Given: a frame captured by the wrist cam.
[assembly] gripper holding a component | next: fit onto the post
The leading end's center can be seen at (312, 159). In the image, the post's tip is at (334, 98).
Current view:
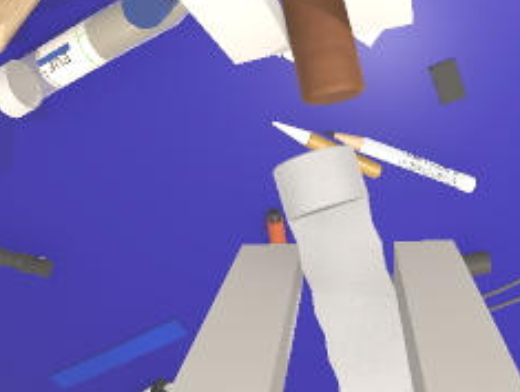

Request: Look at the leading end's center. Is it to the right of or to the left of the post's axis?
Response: Left
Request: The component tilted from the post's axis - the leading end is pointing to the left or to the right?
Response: Left
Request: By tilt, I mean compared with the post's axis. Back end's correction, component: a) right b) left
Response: b
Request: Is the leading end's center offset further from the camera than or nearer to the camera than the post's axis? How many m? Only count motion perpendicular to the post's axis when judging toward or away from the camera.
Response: Can't tell exactly from this view: somewhere between 0.001 m further and 0.012 m further. I'd look again from closer, or from another side.
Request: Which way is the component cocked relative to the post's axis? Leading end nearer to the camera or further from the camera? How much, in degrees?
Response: 5° further
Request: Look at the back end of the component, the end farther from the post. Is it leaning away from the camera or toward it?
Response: Toward it
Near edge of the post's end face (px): (334, 92)
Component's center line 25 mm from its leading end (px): (346, 268)
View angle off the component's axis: 79°
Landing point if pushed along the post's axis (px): (302, 108)
